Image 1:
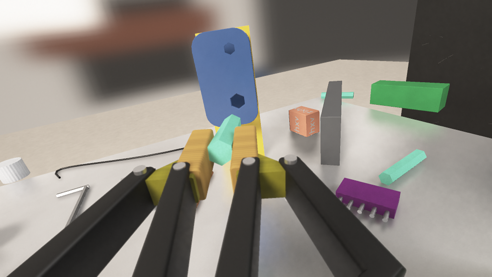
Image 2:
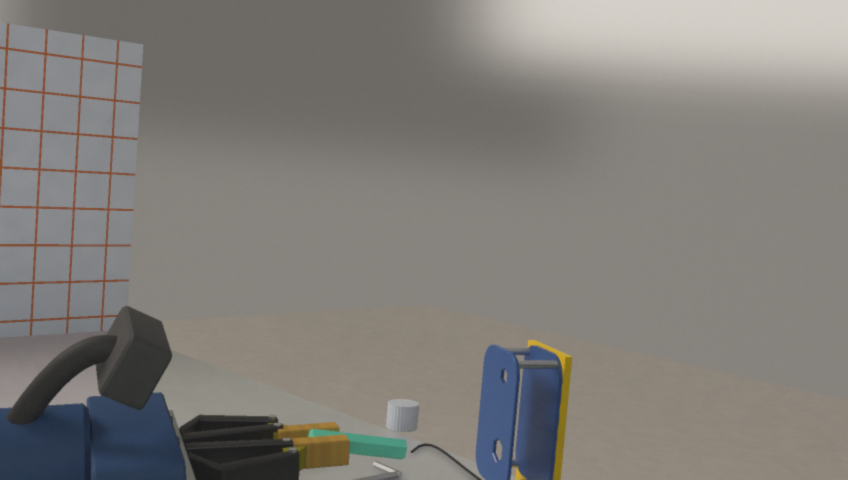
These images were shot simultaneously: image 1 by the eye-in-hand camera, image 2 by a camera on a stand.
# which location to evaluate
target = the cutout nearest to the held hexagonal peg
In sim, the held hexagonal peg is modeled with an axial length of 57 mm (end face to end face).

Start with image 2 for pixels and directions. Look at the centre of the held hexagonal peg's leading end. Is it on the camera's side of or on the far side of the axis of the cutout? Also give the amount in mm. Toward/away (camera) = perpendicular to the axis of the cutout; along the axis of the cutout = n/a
0.5 mm to the camera's side

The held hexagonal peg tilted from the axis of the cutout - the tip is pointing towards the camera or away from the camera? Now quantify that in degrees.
2 degrees away

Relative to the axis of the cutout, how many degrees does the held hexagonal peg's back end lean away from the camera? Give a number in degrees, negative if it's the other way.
-2

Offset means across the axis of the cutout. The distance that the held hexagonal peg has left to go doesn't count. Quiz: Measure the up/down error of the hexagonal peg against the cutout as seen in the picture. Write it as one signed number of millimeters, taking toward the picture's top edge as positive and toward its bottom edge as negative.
+1.4 mm

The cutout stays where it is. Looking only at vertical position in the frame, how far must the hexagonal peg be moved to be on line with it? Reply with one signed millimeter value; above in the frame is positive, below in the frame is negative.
-1.4 mm

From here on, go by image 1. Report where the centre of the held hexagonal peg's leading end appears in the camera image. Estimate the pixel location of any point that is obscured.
[232, 123]

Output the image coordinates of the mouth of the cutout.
[237, 101]

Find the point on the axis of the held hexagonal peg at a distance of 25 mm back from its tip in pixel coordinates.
[228, 133]

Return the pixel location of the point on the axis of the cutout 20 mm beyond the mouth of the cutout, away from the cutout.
[236, 107]

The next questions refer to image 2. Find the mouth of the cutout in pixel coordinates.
[497, 450]

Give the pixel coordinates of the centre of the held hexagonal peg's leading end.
[403, 449]

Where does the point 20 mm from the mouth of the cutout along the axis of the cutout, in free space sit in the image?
[466, 450]

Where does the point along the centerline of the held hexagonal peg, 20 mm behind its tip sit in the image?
[371, 446]

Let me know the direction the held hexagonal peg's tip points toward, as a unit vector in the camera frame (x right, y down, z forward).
[0.92, 0.18, 0.34]

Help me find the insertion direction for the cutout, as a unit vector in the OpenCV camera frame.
[0.94, 0.05, 0.34]

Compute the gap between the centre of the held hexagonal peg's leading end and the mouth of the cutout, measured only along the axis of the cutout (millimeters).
60.1

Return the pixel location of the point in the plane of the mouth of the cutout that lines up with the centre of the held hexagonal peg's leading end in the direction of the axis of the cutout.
[497, 447]

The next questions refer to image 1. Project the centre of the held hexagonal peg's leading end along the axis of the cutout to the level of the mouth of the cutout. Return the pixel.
[237, 99]
